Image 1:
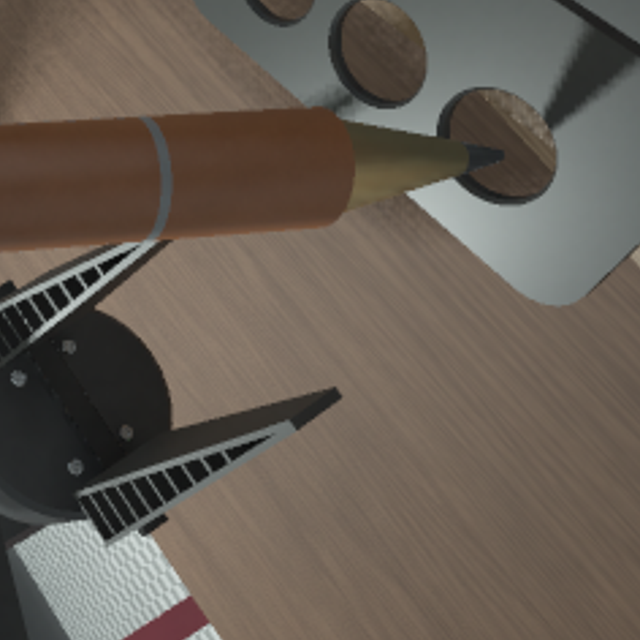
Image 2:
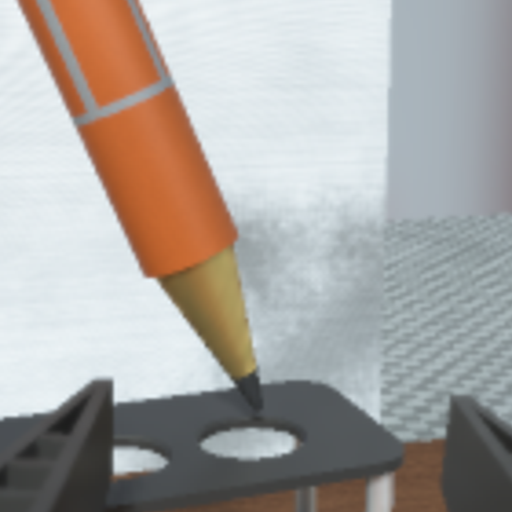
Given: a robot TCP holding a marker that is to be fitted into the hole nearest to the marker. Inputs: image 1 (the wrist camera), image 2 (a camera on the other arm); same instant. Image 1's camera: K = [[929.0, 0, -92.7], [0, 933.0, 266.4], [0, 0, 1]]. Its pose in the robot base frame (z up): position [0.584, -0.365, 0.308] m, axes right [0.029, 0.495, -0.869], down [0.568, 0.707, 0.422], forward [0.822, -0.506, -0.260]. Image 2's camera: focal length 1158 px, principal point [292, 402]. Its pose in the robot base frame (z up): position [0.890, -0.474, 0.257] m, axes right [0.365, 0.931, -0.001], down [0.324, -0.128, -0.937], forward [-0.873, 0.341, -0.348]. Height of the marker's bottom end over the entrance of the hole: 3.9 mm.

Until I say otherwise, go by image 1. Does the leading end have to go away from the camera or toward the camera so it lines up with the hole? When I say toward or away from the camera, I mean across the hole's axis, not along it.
away

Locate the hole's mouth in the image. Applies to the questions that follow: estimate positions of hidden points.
[493, 147]

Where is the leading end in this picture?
[500, 155]

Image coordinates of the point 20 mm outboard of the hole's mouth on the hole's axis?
[404, 196]

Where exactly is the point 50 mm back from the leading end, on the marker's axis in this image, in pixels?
[207, 174]

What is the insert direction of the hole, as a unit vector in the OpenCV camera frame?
[0.87, -0.42, 0.26]

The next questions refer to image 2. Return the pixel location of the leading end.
[259, 408]

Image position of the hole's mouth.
[250, 436]

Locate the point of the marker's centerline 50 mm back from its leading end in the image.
[149, 159]

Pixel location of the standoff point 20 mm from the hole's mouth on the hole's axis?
[249, 333]

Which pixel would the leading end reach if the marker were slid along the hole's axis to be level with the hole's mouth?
[259, 428]

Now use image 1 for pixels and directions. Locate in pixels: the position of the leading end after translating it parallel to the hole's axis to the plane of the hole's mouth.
[517, 145]
